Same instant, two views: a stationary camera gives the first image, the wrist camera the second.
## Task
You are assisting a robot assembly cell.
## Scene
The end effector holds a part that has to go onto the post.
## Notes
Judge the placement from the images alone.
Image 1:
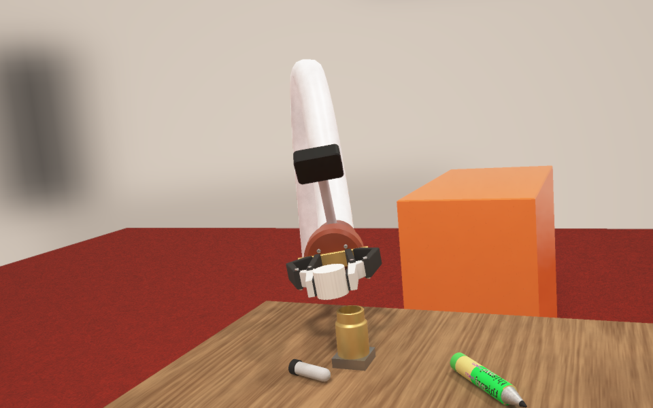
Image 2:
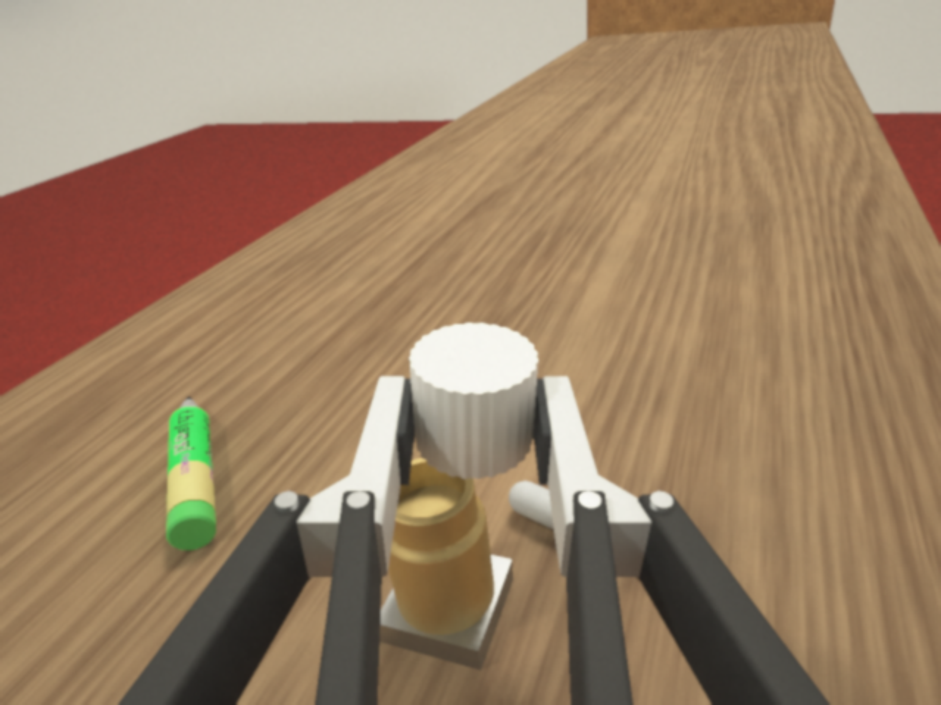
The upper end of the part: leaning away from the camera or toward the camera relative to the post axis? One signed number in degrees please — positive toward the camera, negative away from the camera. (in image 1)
-1
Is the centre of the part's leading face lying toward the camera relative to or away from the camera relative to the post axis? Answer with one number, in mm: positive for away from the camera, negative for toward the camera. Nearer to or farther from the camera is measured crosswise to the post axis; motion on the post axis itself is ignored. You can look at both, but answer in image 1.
0.4
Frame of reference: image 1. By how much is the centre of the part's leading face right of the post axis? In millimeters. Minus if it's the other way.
-16.4
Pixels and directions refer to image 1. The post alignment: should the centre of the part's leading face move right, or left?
Right
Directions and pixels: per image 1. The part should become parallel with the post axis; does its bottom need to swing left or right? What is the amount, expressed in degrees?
Left, 6 deg
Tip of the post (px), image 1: (350, 309)
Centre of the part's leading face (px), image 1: (333, 294)
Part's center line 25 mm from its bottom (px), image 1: (328, 271)
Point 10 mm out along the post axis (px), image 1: (349, 300)
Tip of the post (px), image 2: (426, 487)
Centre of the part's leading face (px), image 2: (473, 437)
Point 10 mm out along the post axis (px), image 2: (421, 463)
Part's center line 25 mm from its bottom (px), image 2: (473, 366)
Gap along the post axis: 18.1 mm
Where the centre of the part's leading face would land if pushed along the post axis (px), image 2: (479, 483)
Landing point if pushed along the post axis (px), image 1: (334, 310)
